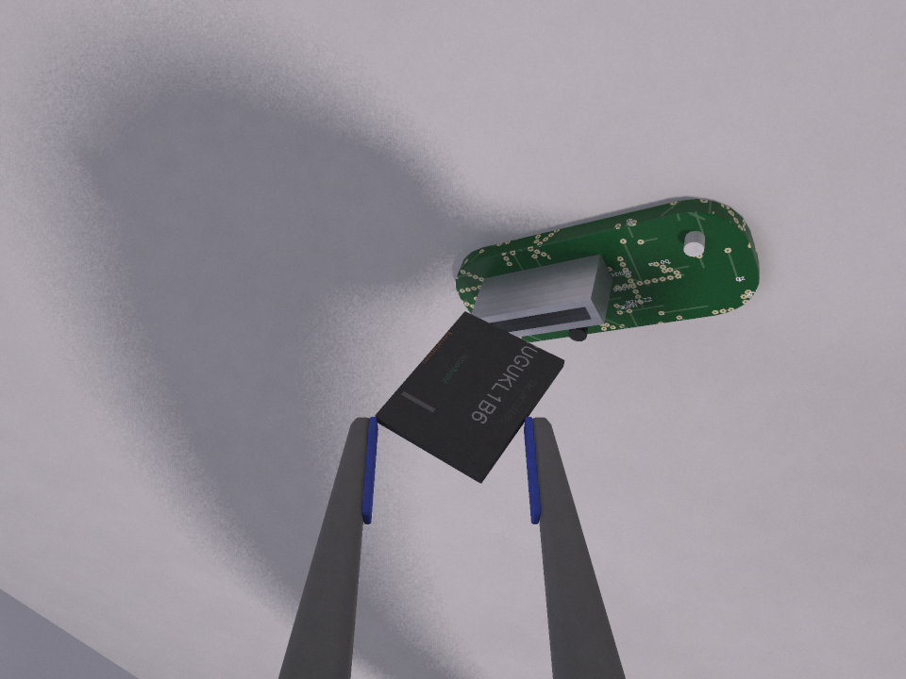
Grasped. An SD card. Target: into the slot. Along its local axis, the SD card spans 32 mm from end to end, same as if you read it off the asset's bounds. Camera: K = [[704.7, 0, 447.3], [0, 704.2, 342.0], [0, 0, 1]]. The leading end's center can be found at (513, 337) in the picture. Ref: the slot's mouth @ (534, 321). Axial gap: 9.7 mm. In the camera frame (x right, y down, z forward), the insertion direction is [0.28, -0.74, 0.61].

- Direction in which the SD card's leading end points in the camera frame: [0.55, -0.65, 0.52]
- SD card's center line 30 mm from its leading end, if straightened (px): (477, 458)
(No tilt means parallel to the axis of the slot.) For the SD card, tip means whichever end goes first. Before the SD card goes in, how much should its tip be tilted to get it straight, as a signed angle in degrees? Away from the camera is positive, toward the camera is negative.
+2.4°
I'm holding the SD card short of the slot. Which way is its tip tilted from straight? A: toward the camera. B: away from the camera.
A
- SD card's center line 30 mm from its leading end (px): (432, 441)
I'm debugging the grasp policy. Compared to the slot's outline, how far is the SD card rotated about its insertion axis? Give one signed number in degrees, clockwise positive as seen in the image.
30.1°
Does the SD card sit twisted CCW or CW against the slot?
It sits twisted 30.1° CW.
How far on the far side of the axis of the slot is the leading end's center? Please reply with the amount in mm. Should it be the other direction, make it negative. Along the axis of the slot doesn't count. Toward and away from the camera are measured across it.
-5
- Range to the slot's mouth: 15.8 cm
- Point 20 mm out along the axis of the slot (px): (513, 392)
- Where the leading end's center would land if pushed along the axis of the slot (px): (523, 304)
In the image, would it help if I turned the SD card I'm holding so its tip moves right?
No
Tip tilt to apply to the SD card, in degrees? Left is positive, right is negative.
+17.3°
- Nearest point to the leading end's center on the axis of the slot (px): (524, 354)
